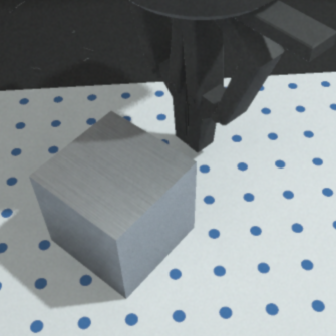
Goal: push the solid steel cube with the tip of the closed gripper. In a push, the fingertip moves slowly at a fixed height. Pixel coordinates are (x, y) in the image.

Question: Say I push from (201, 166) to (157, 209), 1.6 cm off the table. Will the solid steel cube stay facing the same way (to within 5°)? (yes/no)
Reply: no
